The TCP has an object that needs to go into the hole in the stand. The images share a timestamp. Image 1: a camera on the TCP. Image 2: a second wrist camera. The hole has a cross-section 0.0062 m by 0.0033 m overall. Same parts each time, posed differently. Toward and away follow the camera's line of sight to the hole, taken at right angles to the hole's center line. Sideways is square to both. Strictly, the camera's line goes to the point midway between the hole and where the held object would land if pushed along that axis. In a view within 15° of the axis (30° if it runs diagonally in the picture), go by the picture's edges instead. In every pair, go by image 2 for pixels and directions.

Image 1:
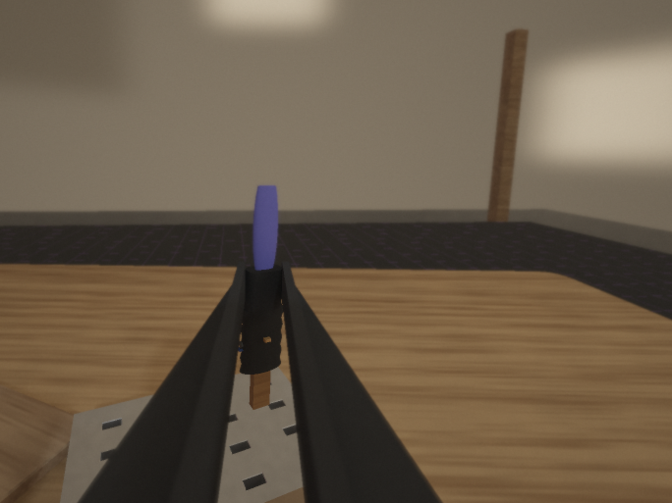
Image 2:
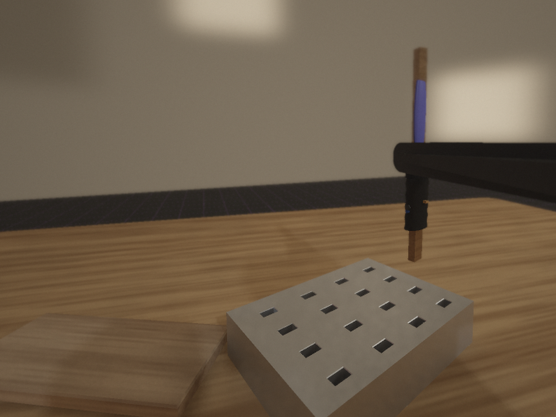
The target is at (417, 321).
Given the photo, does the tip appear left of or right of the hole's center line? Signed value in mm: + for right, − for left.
-1.3
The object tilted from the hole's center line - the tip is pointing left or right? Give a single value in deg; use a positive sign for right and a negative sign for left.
-1
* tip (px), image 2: (414, 259)

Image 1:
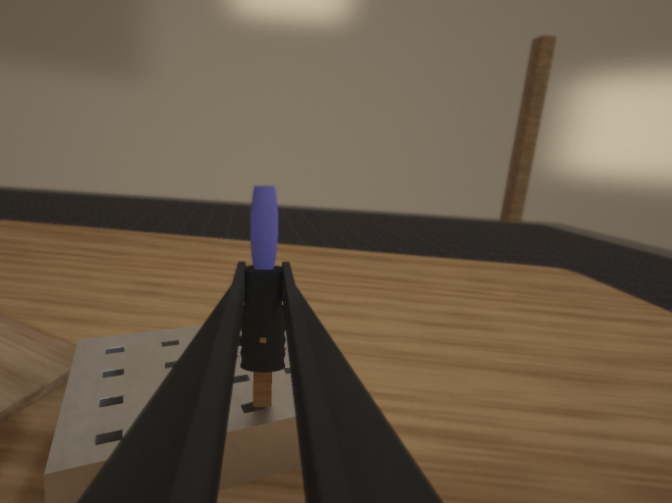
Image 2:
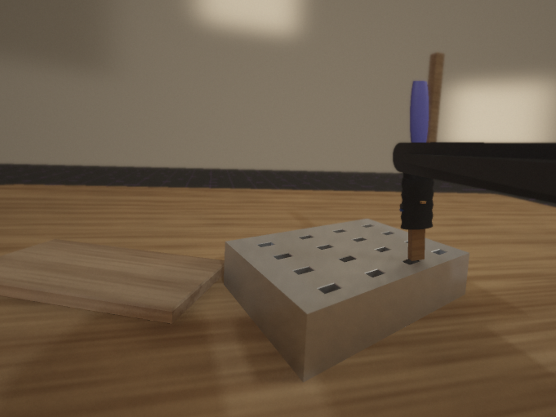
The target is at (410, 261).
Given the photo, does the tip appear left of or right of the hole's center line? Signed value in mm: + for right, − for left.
+1.8
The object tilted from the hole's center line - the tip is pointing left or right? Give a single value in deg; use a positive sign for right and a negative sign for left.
+4
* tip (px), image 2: (416, 258)

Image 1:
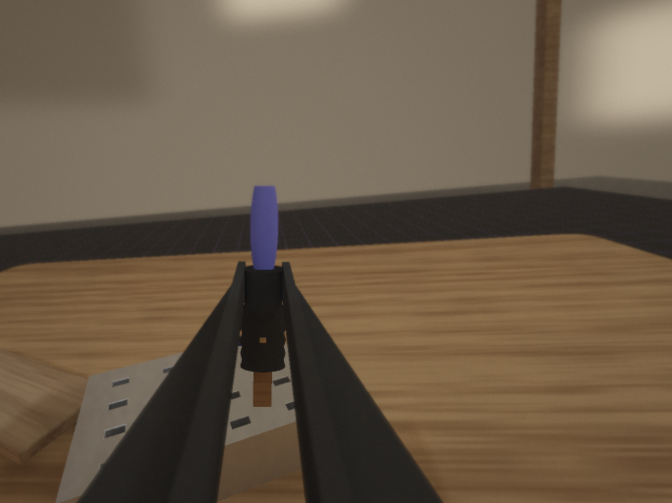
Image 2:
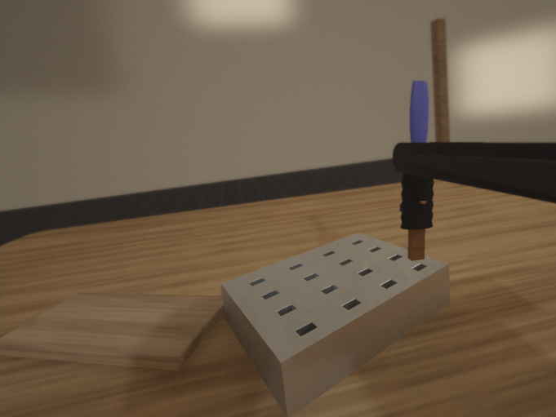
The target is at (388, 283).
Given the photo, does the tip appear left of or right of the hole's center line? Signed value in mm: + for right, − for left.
+10.7
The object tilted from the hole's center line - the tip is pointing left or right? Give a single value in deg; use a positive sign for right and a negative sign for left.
-4
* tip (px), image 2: (416, 258)

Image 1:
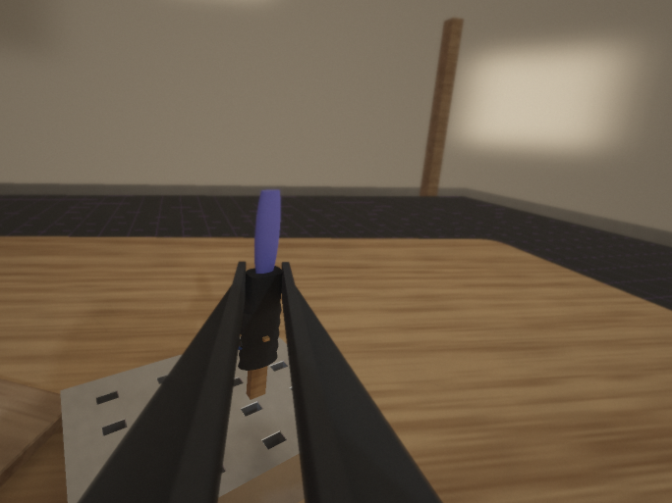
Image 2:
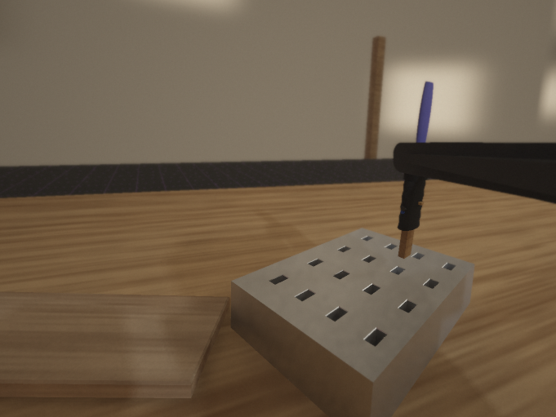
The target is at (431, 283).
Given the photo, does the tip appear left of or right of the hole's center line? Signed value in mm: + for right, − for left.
-10.5
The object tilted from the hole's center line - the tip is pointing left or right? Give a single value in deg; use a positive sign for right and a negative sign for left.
-3
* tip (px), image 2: (404, 255)

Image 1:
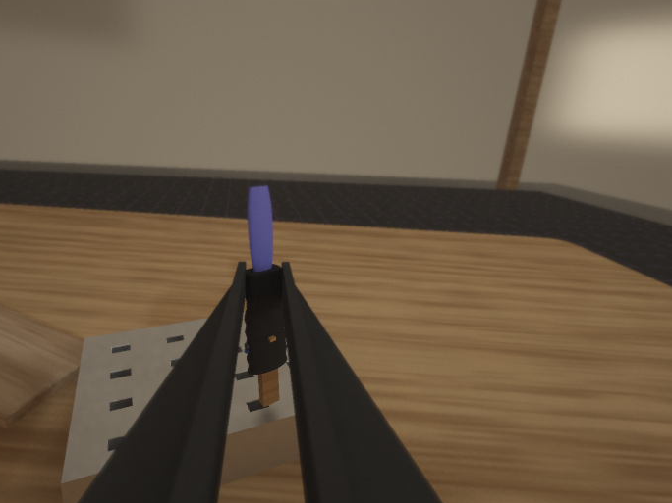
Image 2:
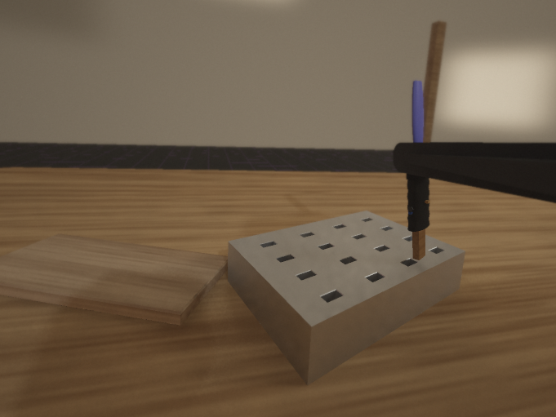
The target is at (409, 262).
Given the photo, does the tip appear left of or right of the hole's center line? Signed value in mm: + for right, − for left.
+3.3
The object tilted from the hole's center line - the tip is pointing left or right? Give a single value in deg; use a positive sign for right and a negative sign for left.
+7
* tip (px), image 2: (419, 257)

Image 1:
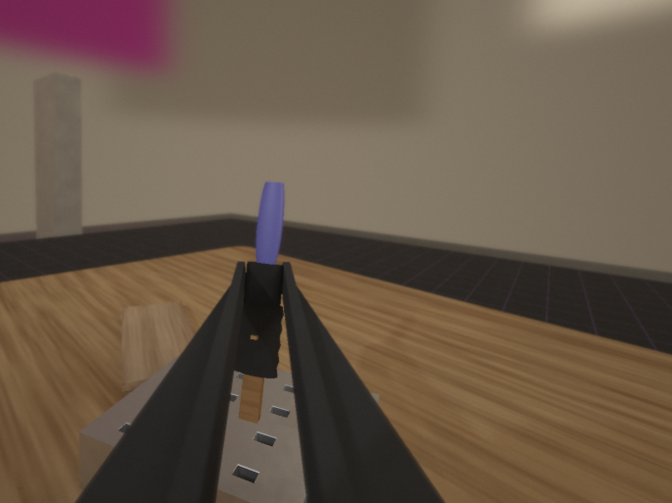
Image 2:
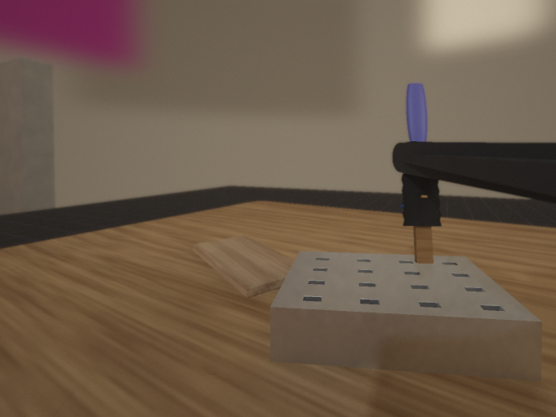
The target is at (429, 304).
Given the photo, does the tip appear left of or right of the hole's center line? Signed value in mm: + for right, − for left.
-1.8
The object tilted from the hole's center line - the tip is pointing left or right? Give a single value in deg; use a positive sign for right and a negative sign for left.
+3
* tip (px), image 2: (424, 263)
